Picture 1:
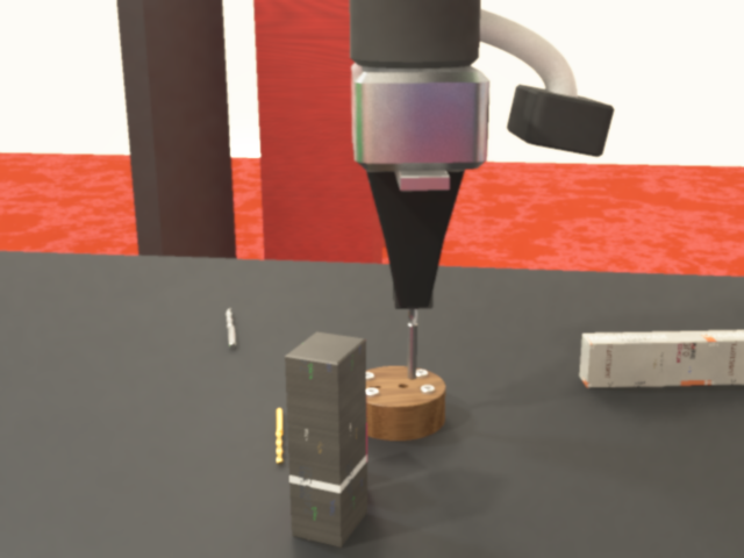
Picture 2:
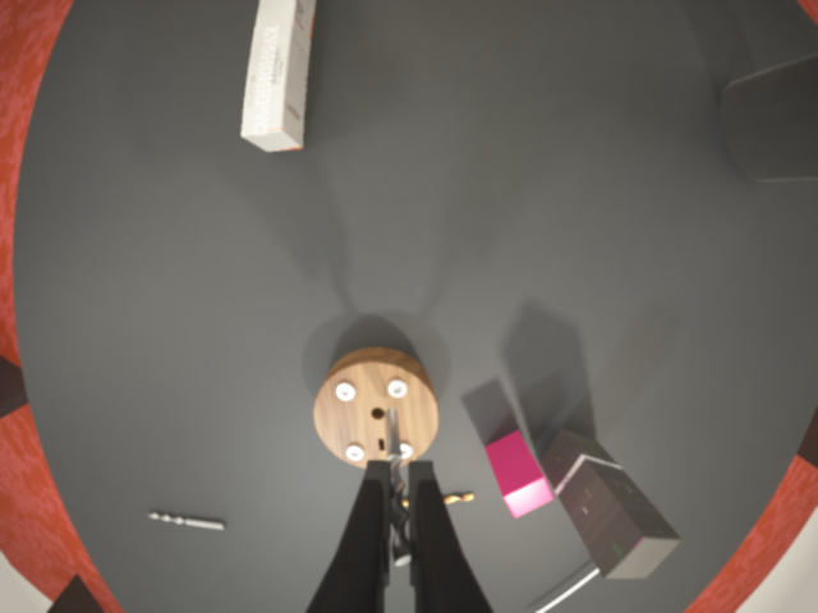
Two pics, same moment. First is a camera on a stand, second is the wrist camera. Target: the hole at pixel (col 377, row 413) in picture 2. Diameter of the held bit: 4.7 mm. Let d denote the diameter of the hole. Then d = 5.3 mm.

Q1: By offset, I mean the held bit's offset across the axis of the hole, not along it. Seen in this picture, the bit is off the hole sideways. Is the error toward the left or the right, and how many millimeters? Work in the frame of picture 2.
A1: Toward the right, 5.0 mm
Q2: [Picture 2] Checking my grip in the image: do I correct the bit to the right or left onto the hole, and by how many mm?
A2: Left, 5.0 mm
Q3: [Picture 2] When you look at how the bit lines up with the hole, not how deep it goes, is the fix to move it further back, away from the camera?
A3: Yes
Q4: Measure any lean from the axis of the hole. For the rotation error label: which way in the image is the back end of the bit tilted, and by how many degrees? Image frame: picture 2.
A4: Right, 4°
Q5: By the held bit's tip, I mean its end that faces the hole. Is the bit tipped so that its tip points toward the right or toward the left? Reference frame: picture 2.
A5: Its tip points toward the left.
